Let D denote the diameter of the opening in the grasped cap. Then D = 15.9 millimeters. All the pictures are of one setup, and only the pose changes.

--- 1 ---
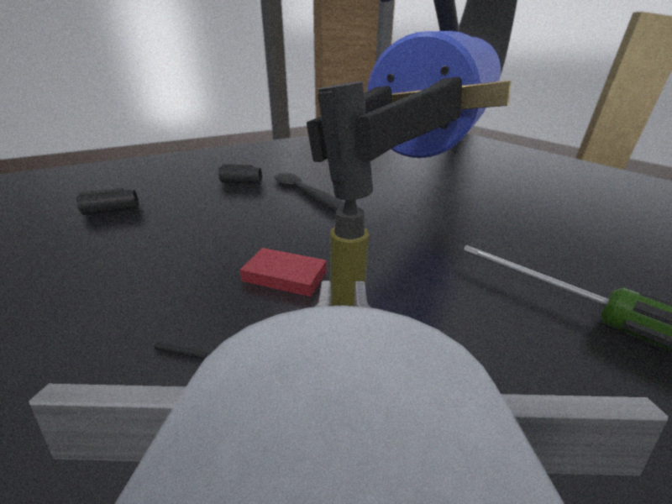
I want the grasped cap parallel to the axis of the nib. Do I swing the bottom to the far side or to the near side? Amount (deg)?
far side, 2 degrees

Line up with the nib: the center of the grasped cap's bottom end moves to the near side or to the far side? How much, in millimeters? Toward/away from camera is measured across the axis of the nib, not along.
far side, 2 mm

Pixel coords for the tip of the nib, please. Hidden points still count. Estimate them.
(350, 197)

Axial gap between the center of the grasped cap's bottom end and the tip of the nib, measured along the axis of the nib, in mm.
3 mm

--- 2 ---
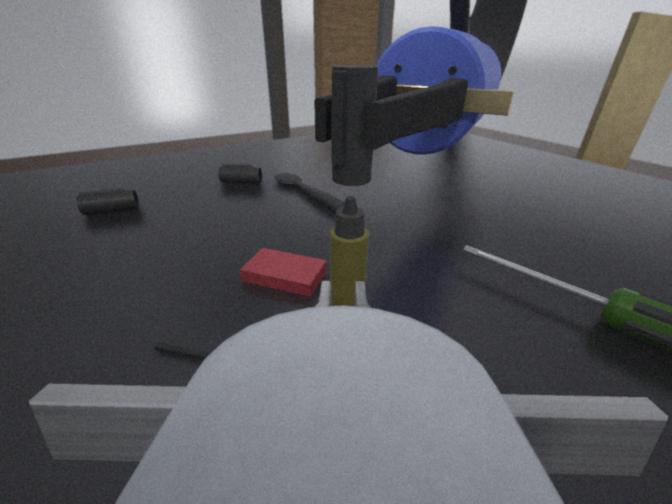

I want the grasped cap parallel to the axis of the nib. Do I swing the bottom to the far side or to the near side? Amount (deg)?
0 degrees

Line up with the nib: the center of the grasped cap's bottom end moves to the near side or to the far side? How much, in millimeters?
0 mm

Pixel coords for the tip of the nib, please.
(350, 197)

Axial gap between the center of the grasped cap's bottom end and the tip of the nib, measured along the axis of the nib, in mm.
9 mm

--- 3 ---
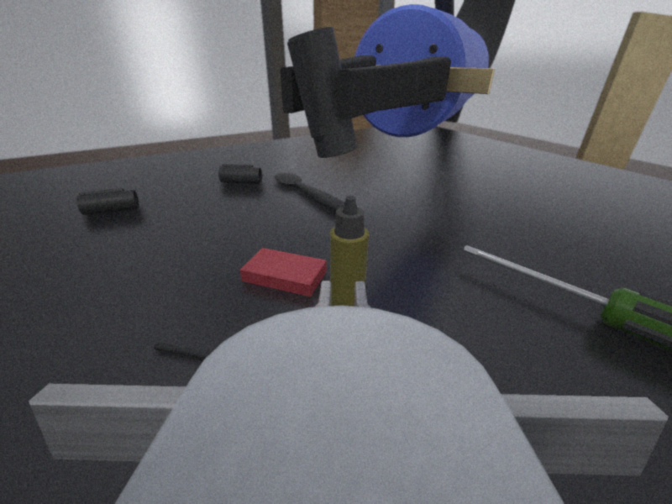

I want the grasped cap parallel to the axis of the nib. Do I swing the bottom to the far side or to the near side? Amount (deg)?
far side, 4 degrees

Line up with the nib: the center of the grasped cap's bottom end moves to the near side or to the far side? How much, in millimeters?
near side, 2 mm

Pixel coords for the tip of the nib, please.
(350, 197)

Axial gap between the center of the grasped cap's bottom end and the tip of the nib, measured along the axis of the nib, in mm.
21 mm

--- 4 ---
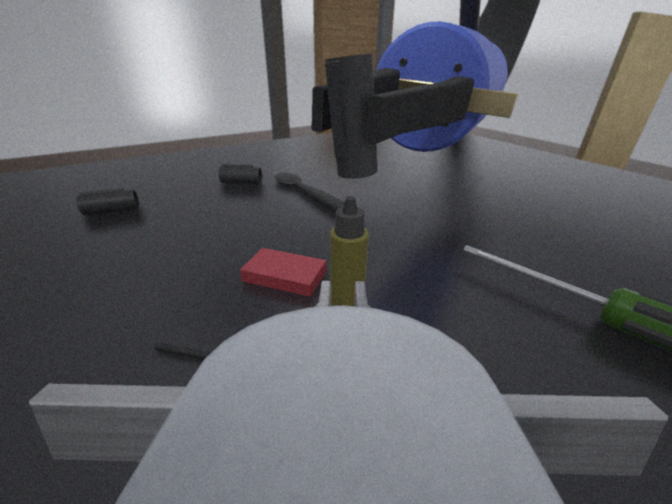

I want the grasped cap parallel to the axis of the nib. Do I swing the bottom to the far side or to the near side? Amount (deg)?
far side, 2 degrees

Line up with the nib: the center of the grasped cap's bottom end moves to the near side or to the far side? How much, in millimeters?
far side, 1 mm

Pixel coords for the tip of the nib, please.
(350, 197)

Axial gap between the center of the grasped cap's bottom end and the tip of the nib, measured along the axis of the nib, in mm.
13 mm

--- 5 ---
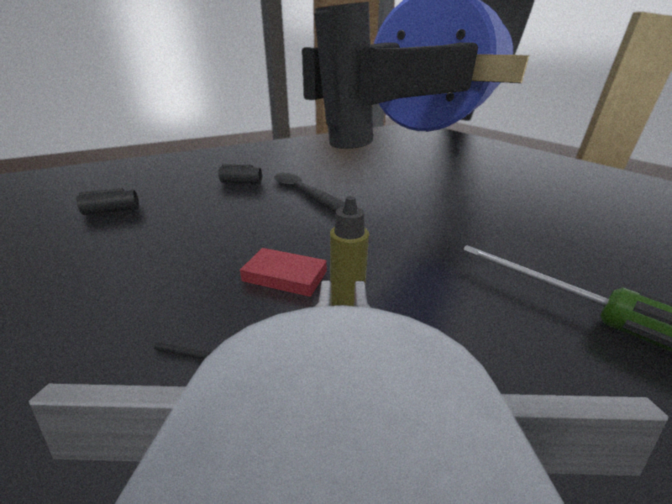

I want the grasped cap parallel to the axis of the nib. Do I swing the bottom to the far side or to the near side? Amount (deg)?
near side, 4 degrees

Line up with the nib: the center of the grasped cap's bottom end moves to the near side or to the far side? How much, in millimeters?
far side, 7 mm

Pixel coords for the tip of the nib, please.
(350, 197)

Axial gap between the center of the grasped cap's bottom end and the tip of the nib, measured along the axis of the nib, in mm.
27 mm

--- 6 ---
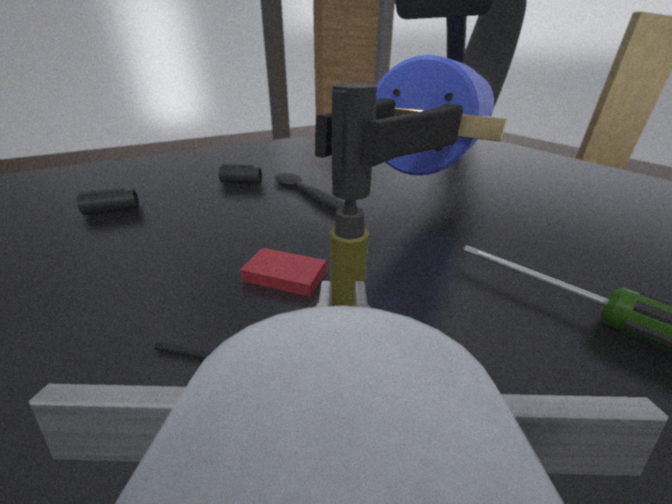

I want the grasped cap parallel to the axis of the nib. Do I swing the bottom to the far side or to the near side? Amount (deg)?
0 degrees

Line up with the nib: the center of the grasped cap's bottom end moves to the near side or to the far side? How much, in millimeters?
0 mm

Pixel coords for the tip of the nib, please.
(350, 197)

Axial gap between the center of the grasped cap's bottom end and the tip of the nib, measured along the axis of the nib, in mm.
2 mm

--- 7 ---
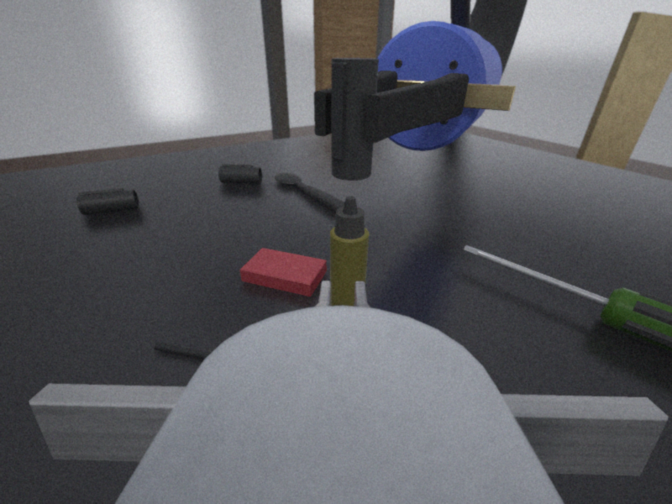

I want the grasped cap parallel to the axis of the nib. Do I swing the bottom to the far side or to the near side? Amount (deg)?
0 degrees

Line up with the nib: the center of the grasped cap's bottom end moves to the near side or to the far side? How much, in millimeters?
0 mm

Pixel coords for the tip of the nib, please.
(350, 197)

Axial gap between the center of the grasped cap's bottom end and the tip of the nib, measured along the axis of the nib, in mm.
12 mm

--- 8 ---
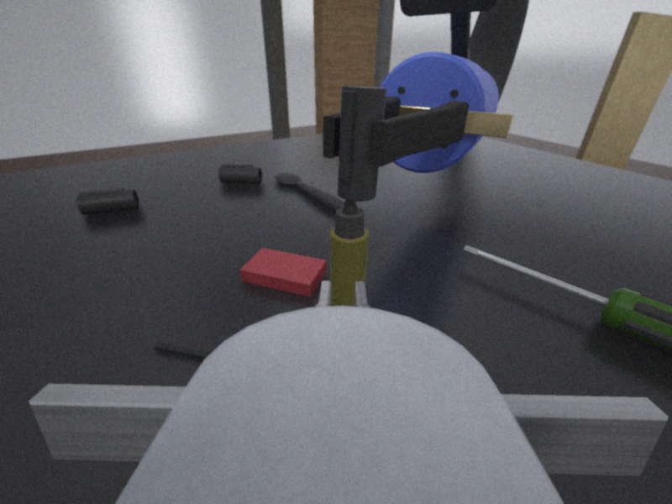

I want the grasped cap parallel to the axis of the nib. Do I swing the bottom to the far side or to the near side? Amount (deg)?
far side, 3 degrees

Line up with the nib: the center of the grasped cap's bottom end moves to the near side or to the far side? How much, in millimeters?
far side, 1 mm

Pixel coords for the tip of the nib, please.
(350, 197)

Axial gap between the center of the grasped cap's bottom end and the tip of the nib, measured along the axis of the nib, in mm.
2 mm
